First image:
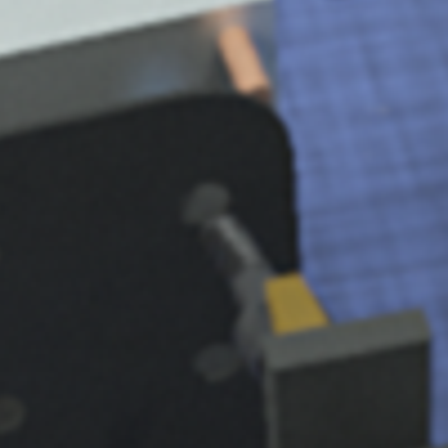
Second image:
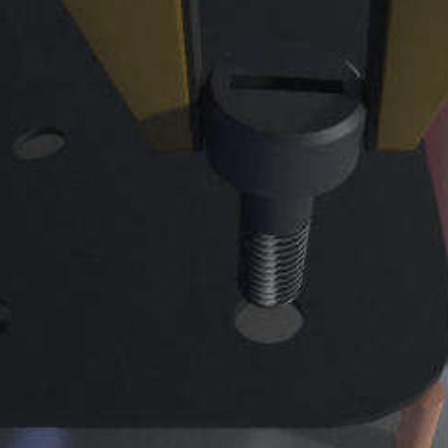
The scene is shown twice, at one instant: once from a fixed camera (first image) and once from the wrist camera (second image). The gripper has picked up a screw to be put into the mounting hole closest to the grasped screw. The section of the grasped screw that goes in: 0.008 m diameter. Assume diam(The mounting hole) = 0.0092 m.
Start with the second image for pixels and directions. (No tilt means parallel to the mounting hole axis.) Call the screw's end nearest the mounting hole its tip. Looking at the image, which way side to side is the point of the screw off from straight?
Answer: Left
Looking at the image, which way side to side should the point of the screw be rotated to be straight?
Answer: Right
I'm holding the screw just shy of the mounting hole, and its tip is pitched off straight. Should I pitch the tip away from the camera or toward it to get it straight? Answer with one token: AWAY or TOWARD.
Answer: TOWARD
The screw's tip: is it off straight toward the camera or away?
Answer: Away, by 8°.
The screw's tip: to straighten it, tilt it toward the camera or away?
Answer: Toward, by 8°.
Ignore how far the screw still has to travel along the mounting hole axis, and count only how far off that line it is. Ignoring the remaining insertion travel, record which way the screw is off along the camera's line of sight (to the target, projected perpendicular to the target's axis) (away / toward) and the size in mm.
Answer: Toward, 1 mm
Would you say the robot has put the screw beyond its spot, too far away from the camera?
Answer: No
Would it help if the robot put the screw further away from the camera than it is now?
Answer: Yes
